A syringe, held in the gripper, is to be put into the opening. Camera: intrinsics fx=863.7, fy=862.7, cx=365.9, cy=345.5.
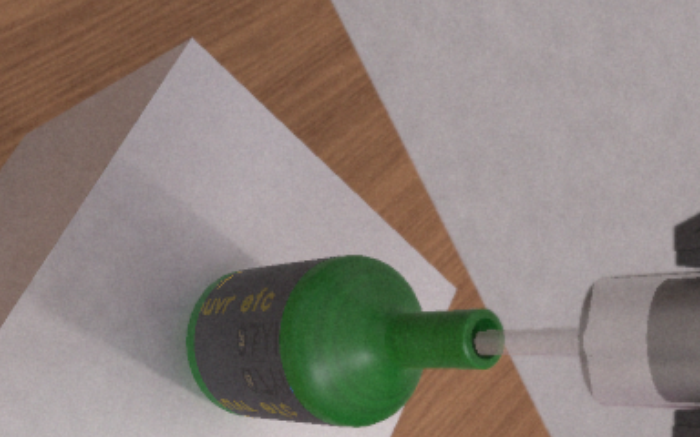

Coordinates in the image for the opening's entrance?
(485, 338)
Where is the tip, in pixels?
(481, 342)
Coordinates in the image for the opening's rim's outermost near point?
(471, 339)
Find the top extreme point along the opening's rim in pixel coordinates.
(485, 317)
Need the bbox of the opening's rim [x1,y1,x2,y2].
[471, 317, 499, 359]
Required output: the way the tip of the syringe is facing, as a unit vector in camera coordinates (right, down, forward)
[-0.76, 0.01, 0.65]
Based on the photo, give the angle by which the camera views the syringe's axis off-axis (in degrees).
57°
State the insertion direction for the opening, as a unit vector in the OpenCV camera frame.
[-0.64, 0.01, 0.77]
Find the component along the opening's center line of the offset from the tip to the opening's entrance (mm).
2.3 mm
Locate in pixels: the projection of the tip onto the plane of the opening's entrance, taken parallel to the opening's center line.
(471, 342)
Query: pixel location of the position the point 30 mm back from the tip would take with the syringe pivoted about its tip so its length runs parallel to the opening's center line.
(633, 340)
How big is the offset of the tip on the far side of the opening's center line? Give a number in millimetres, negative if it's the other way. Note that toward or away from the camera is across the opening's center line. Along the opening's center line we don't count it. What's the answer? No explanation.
-3.7
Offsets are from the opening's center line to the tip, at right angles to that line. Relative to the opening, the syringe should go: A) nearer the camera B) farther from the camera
B
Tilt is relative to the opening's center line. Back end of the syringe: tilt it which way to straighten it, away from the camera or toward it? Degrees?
Toward the camera, 10°
